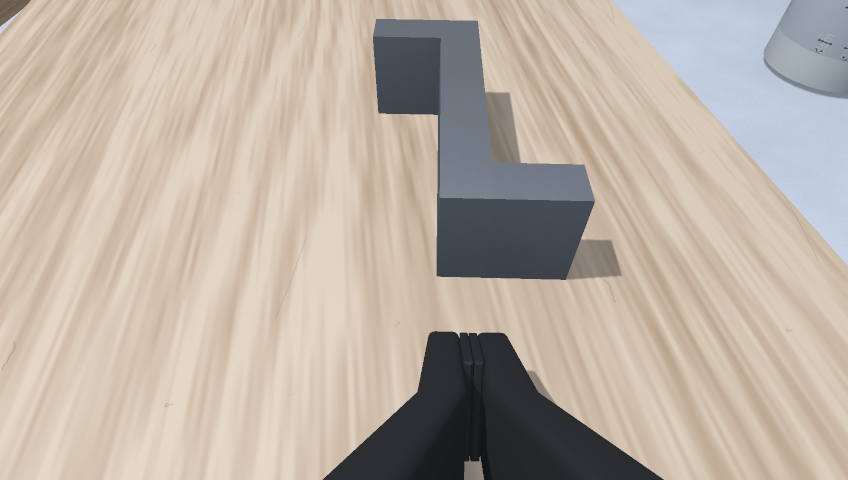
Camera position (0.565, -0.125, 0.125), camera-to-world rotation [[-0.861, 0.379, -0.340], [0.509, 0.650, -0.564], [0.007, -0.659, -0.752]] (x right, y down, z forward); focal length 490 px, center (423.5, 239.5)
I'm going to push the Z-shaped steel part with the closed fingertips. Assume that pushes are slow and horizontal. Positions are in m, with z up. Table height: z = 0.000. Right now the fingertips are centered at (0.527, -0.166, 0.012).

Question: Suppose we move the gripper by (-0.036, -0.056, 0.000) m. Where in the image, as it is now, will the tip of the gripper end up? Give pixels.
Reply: (462, 190)

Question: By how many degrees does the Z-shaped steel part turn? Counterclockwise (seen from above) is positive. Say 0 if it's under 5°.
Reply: 0

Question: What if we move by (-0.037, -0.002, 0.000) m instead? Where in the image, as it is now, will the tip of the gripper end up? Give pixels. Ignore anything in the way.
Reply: (574, 305)

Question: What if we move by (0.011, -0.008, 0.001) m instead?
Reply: (411, 370)

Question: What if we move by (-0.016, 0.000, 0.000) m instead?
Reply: (517, 347)
